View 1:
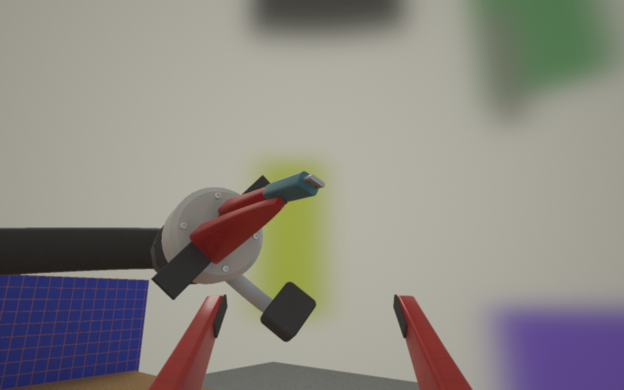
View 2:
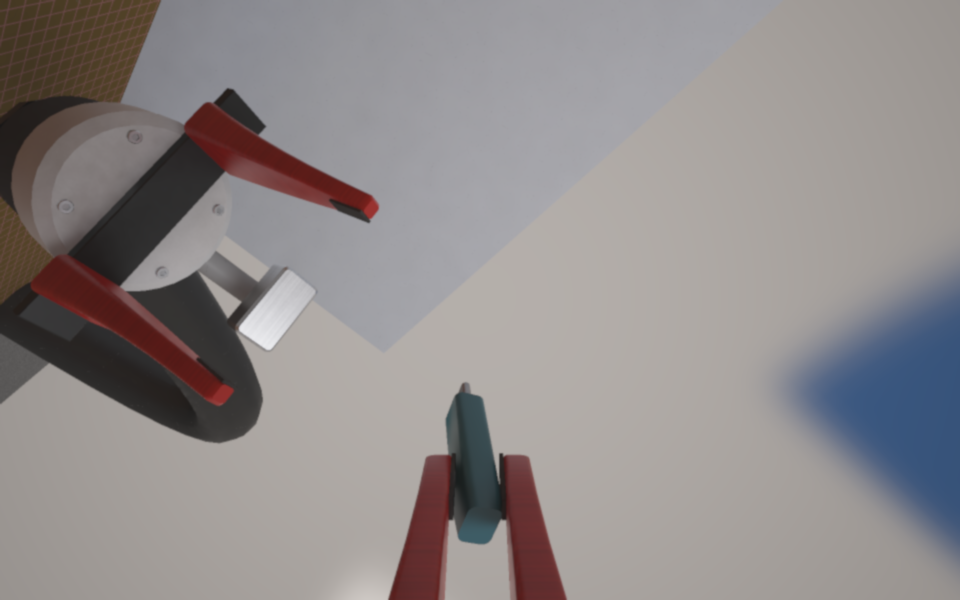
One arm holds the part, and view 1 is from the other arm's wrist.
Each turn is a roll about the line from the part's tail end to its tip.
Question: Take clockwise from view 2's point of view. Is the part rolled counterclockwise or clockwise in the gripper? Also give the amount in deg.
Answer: Clockwise, 19°
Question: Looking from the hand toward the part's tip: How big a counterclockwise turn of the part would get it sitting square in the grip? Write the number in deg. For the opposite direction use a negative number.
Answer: 19
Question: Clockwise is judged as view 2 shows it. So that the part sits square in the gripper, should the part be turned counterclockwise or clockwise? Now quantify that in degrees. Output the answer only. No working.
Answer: Counterclockwise, 19°
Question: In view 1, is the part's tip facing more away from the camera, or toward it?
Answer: Toward
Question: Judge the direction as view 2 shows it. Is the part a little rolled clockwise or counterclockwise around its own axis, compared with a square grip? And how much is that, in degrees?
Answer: Clockwise, 19°
